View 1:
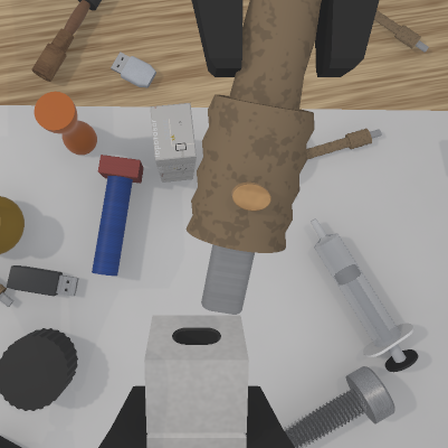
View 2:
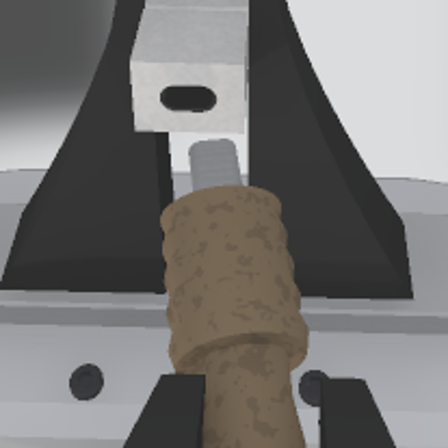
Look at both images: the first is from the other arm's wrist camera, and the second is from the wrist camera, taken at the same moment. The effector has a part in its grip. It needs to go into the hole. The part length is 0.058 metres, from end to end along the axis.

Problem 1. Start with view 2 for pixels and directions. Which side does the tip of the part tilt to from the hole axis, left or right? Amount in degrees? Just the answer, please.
Left, 10°
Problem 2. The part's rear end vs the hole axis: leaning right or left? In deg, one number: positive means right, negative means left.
10
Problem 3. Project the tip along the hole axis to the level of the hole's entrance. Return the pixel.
(215, 114)
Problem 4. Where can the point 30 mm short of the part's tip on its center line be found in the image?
(249, 417)
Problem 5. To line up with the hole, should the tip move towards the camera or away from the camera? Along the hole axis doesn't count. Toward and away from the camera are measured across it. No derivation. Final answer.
Towards
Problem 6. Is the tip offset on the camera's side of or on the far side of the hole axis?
Far side
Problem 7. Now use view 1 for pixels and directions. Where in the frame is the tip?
(221, 307)
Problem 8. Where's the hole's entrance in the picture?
(196, 335)
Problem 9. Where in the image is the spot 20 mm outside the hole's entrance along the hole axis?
(196, 187)
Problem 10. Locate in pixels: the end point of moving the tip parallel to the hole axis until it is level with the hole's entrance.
(220, 346)
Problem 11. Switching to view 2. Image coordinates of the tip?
(212, 148)
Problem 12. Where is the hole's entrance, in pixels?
(188, 98)
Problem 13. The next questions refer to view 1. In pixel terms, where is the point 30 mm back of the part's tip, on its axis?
(273, 59)
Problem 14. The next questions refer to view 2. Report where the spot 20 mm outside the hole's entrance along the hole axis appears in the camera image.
(166, 240)
